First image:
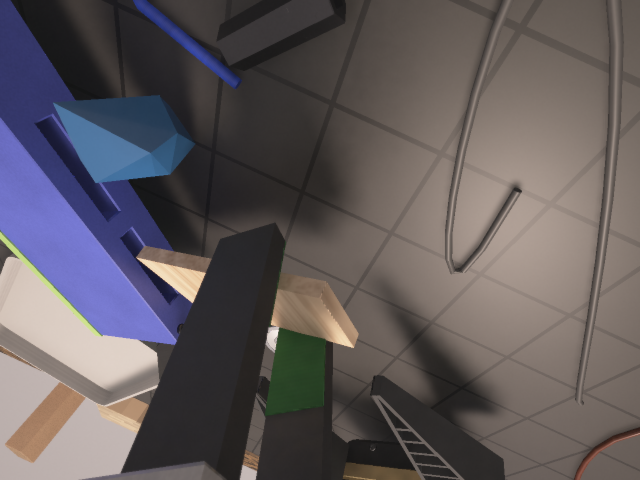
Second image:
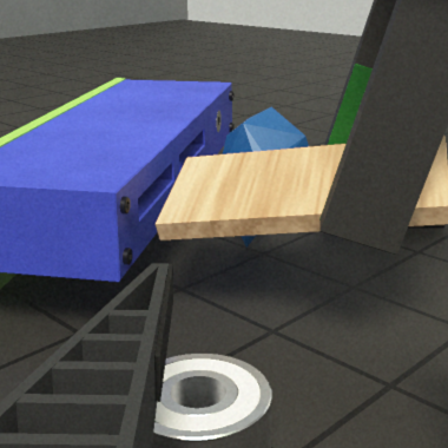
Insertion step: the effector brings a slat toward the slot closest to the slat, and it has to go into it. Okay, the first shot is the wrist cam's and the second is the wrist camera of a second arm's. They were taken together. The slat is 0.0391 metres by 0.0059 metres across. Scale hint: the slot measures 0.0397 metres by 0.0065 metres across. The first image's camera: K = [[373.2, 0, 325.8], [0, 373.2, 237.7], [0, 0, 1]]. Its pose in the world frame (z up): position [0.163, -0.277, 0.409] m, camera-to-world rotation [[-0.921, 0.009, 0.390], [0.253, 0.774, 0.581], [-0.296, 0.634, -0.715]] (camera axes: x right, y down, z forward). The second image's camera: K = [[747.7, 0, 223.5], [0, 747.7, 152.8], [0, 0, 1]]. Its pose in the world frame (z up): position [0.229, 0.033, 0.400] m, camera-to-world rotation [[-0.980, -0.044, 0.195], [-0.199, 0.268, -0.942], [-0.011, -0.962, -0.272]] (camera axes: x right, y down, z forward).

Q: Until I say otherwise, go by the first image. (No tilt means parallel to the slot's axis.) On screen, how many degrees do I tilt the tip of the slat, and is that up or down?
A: 7.8°, down
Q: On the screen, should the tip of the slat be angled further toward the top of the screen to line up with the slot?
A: No
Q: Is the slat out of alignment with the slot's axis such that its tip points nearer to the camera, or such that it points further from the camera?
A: further
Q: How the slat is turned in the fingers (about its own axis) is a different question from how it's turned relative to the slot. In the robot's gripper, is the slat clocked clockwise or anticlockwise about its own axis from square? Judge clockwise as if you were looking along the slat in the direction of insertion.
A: anticlockwise
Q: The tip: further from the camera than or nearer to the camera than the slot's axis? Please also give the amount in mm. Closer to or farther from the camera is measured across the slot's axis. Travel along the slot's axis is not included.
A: 4.0 mm further
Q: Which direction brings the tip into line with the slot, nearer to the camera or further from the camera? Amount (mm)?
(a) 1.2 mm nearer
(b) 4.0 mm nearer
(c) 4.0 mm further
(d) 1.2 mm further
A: b
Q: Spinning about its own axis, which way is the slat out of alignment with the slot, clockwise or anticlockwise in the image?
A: It's out anticlockwise.
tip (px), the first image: (170, 276)
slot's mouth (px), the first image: (152, 268)
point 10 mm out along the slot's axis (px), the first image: (169, 268)
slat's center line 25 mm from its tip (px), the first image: (211, 286)
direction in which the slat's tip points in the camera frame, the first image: [-0.88, -0.12, 0.46]
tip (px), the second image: (174, 196)
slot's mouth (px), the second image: (157, 188)
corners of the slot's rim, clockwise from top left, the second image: (173, 162), (173, 180), (139, 219), (138, 199)
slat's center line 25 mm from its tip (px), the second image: (249, 190)
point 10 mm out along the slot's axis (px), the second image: (187, 190)
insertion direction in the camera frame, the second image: [-0.98, -0.04, 0.19]
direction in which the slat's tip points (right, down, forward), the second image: [-0.96, 0.08, 0.28]
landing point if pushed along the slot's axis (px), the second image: (153, 195)
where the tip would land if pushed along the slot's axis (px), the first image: (158, 276)
